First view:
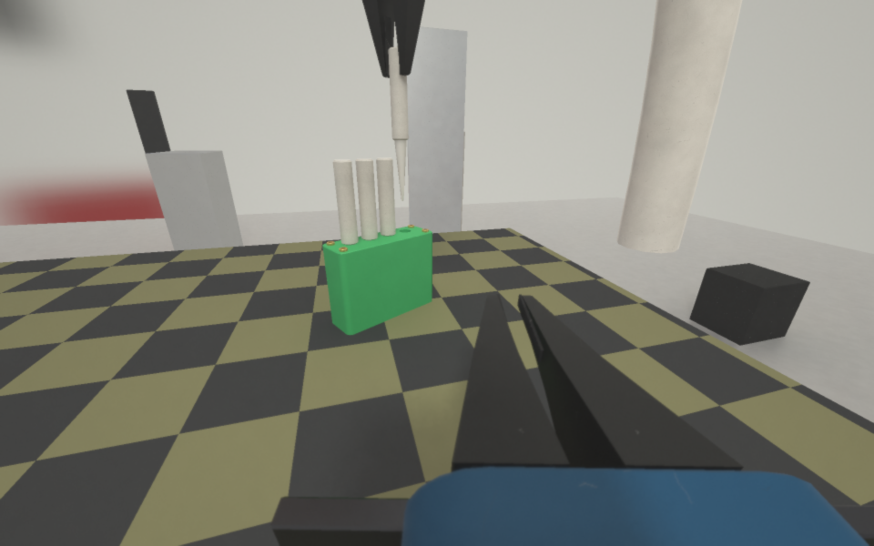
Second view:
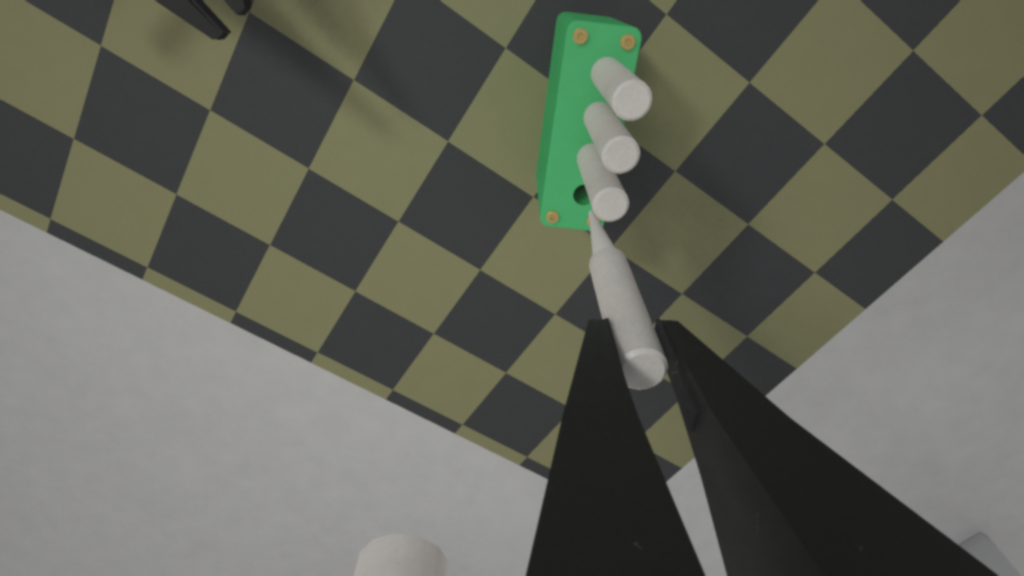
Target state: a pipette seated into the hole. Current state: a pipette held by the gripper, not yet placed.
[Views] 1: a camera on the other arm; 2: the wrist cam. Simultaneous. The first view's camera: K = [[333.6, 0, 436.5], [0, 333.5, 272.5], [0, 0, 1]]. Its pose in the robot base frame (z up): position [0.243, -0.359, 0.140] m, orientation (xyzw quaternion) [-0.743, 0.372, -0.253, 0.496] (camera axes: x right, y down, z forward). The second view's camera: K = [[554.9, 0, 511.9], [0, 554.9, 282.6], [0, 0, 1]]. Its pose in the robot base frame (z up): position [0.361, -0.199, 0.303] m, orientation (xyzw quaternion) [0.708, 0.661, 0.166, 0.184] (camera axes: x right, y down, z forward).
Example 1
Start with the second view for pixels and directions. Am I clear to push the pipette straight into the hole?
Not yet. Shift the pipette 0.6 mm left and 1.5 mm away from the camera. Then guide it straight in.
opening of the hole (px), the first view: (405, 230)
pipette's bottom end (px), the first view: (402, 200)
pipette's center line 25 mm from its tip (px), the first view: (401, 168)
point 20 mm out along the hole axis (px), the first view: (404, 207)
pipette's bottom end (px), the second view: (591, 212)
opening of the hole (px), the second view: (584, 194)
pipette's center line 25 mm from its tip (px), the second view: (599, 237)
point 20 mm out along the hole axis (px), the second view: (589, 211)
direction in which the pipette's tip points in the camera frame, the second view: [0.01, -0.48, 0.88]
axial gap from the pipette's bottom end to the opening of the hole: 25.6 mm
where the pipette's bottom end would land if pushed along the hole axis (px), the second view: (584, 191)
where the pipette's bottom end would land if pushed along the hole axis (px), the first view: (403, 231)

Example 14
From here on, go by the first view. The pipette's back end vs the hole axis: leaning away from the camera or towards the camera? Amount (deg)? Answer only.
0 deg

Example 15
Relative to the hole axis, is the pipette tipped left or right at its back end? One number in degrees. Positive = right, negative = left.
0
